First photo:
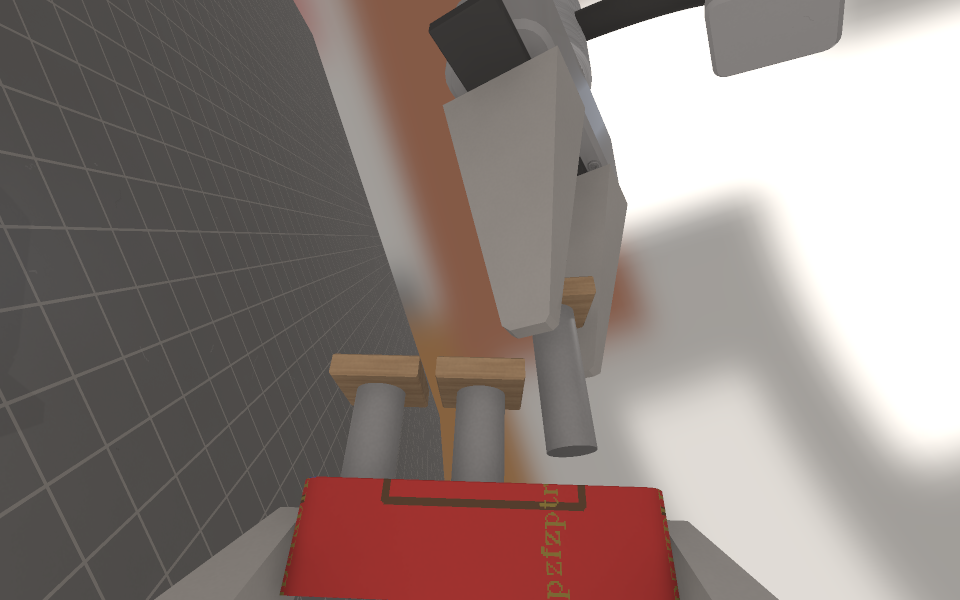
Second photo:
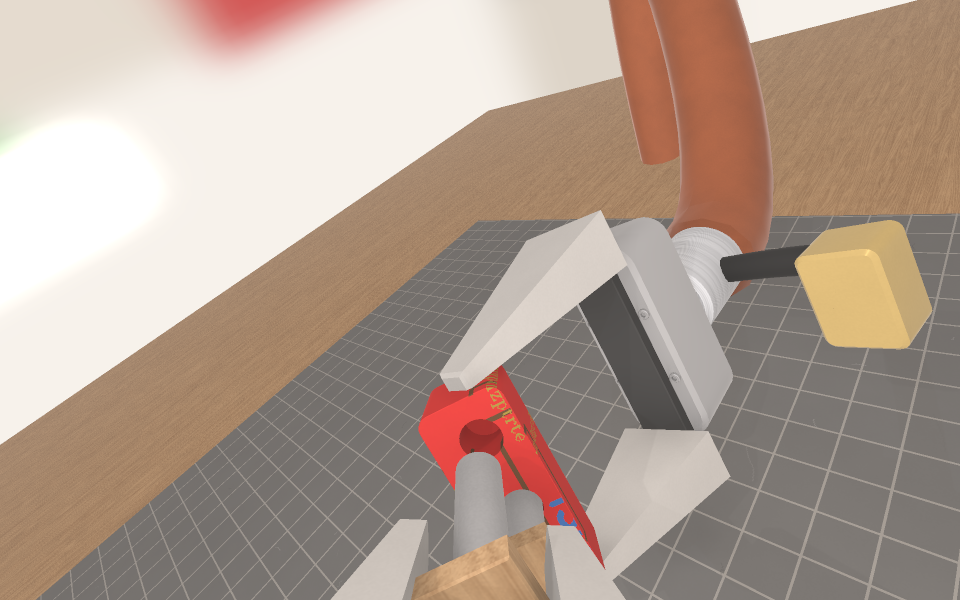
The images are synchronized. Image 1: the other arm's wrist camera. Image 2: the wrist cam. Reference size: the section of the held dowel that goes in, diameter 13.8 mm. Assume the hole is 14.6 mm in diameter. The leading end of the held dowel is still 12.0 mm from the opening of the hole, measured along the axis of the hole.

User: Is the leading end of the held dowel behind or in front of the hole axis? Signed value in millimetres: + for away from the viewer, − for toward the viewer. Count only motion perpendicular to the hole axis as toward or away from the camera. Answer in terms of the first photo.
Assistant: 1.6

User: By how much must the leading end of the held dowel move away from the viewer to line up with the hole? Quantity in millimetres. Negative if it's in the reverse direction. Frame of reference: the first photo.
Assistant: -1.6

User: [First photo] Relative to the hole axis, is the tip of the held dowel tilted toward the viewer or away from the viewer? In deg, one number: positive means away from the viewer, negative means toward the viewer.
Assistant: 3

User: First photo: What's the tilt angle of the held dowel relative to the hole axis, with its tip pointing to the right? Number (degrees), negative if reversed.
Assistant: 5

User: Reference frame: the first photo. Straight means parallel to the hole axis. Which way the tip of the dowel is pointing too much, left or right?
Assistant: It points too much to the right.

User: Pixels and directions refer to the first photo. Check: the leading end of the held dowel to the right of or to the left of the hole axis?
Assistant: Left

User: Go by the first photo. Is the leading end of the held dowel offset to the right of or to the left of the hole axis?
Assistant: Left

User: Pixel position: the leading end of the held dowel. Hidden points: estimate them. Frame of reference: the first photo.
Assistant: [572, 451]

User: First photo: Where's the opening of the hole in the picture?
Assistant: [589, 497]

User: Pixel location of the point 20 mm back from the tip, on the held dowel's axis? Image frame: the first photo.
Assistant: [561, 382]

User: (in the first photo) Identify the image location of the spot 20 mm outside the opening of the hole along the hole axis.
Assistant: [583, 420]

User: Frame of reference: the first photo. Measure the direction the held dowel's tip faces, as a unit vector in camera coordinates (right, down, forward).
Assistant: [0.06, 0.86, -0.51]

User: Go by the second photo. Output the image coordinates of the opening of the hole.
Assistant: [481, 439]

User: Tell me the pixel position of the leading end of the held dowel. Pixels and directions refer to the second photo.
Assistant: [478, 471]

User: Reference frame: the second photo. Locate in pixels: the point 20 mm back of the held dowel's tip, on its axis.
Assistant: [480, 519]

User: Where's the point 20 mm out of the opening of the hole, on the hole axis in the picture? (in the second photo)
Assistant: [478, 475]

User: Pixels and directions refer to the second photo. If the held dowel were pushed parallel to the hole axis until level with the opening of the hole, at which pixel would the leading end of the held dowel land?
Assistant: [480, 450]

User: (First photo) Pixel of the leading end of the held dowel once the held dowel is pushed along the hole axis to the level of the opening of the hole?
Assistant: [575, 498]
